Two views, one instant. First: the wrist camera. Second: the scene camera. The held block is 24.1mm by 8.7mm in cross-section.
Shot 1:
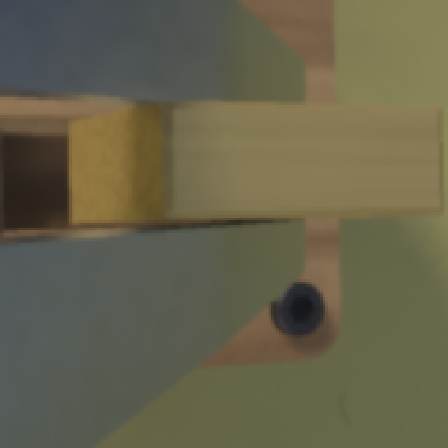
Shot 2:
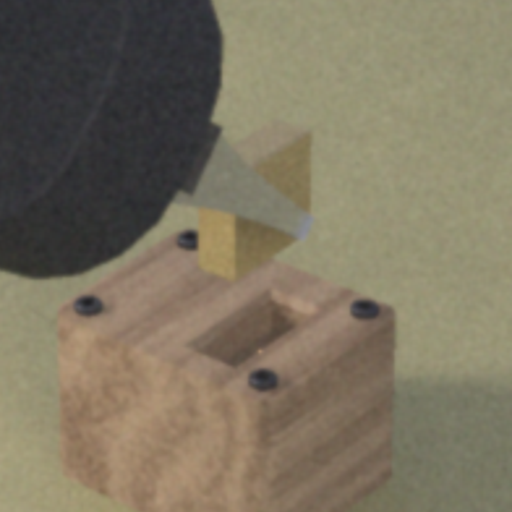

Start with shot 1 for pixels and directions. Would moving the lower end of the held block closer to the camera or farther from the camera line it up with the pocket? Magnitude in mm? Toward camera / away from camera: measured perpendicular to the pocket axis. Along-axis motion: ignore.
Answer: Closer, 0.2 mm

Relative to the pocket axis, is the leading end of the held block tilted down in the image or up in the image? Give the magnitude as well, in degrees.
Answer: 0.0°

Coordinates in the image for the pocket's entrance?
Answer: (130, 180)

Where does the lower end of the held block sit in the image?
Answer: (197, 172)

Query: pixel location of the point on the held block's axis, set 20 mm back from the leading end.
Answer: (294, 161)

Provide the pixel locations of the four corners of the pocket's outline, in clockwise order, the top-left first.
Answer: (6, 131), (244, 133), (245, 226), (7, 231)

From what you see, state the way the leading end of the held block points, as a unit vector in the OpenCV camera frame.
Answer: [-0.49, 0.05, 0.87]

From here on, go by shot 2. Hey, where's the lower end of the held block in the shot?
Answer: (254, 252)

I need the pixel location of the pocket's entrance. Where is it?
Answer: (253, 327)

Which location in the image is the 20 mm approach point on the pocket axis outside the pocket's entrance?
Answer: (254, 238)

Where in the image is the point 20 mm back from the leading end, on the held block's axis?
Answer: (255, 161)

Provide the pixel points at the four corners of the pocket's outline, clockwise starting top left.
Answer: (194, 345), (272, 293), (311, 309), (233, 362)

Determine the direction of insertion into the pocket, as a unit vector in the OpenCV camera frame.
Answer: [0.05, 0.90, 0.44]

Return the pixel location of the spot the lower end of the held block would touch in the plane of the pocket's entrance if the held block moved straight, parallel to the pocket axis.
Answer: (253, 326)

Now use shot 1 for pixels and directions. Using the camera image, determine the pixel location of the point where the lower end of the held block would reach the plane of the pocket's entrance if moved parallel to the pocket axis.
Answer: (132, 180)
